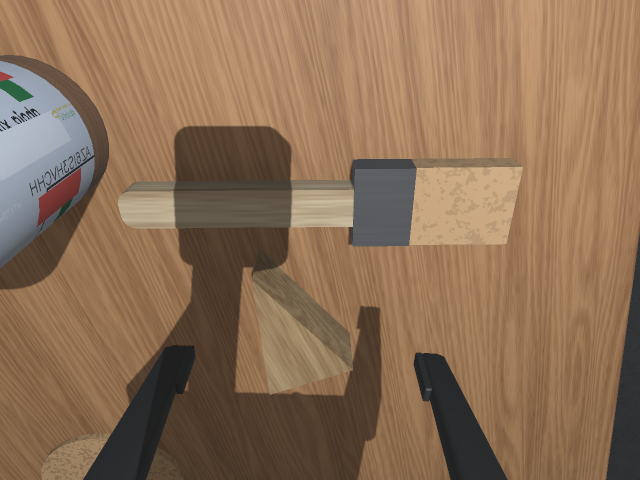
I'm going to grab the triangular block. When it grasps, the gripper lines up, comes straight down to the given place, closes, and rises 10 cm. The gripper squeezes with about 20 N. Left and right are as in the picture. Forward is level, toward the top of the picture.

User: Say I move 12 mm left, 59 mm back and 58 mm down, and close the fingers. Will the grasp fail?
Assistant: Yes.

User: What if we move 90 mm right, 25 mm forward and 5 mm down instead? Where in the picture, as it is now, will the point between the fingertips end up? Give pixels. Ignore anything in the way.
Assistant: (620, 275)

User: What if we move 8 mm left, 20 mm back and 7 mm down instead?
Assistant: (282, 383)

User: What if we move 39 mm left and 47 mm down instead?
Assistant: (210, 269)

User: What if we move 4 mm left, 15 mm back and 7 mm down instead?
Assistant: (294, 373)

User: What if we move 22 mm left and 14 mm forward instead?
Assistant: (226, 316)

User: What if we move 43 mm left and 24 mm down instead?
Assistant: (183, 305)

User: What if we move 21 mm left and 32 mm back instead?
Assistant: (244, 425)
